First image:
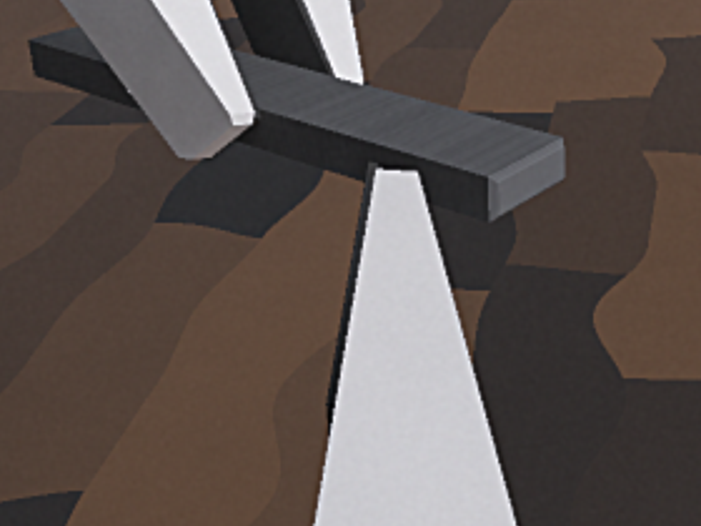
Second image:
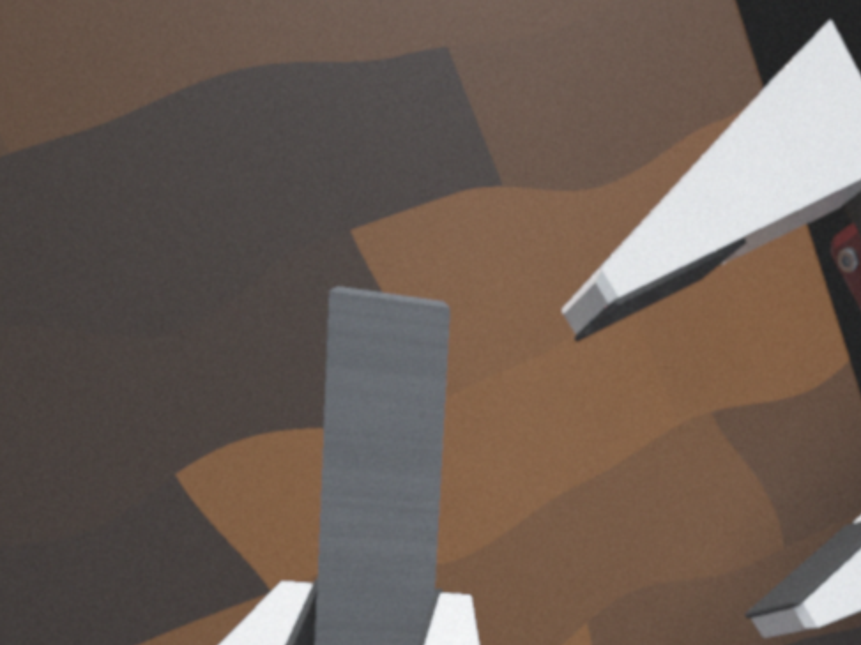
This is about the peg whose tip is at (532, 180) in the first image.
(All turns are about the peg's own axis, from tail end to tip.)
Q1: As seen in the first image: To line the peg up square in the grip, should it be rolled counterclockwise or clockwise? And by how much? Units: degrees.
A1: Clockwise, 13°
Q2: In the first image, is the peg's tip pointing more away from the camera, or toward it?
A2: Toward
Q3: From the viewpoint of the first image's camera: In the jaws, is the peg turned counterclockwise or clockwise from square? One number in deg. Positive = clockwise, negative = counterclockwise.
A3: -13
